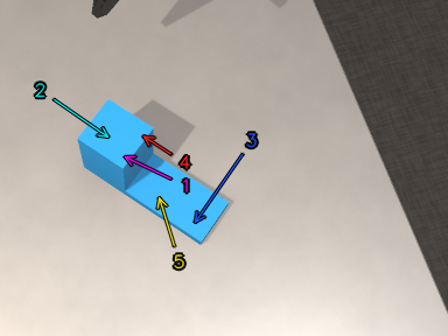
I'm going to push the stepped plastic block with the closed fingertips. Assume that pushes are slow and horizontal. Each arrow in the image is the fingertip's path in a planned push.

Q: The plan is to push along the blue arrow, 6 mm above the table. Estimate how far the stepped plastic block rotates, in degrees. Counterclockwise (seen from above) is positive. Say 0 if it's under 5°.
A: -22

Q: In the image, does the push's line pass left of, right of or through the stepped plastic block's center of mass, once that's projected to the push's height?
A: Right of it

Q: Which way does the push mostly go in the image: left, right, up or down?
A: down

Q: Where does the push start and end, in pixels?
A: From [242, 154] to [195, 222]
